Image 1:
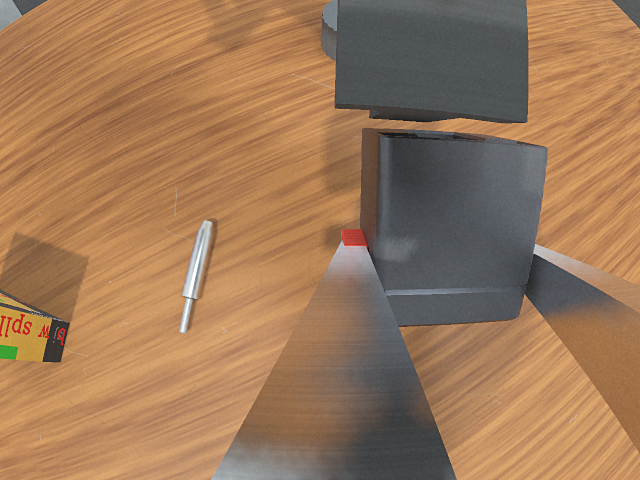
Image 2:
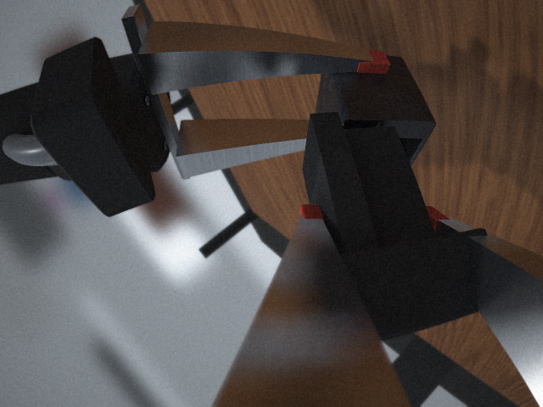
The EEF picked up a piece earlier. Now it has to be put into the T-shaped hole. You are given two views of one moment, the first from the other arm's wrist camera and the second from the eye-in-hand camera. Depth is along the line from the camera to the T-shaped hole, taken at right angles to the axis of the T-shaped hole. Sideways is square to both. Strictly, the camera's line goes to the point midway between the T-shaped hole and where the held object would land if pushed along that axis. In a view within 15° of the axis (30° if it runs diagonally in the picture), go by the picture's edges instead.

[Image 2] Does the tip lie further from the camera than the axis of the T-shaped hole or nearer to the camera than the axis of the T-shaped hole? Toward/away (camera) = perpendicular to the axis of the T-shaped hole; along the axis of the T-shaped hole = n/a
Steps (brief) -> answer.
Image 2: tip at [349, 140], T-shaped hole at [380, 151]
Image 1: tip at [414, 116], T-shaped hole at [445, 134]
Let g be the gap along the axis, d the offset away from image 2's camera, and s the offset to the right in image 2
s ≈ -12.1 mm
In image 2 it looks -8.1 mm out along the axis: 0.83 g + 0.56 d + 0.03 s = -8.1
In image 1 it looks -7.2 mm across the axis (right is positive): 0.74 d - 0.67 s = -7.2
Solving: g = 4.6 mm, d = -20.7 mm
Answer: nearer
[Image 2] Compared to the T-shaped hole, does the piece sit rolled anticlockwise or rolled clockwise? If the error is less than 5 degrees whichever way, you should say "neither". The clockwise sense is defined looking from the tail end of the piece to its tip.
neither
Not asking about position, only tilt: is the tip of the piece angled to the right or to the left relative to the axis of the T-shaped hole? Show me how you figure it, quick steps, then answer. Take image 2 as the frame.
Tip at [349, 140]
50 mm back along its center line: [382, 256]
If it were straight, that would be at [374, 256]
The difference has a component of 7.5 px to the right
At about 2.86 px/mm, that's 7.5 / 2.86 = 2.6 mm
Its tail end leans asin(2.6 / 50) = 3° that way, so its tip points to the left
Answer: left
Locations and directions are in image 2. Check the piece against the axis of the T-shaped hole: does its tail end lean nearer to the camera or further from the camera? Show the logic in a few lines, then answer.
If it were straight, the piece would be seen about 53° from end-on
It's seen about 56° from end-on
Its tail end leans 56 - 53 = 3° further from the camera, so its tip points nearer to the camera
Answer: further
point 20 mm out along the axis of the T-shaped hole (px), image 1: [447, 65]
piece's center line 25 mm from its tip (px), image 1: [416, 13]
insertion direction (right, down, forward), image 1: [0.00, 0.94, 0.33]
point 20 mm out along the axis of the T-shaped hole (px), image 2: [390, 188]
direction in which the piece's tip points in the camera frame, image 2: [-0.14, -0.89, 0.44]
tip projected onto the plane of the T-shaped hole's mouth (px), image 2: [346, 132]
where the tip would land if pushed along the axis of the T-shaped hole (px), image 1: [413, 136]
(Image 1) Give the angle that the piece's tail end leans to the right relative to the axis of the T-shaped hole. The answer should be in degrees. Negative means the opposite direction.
1
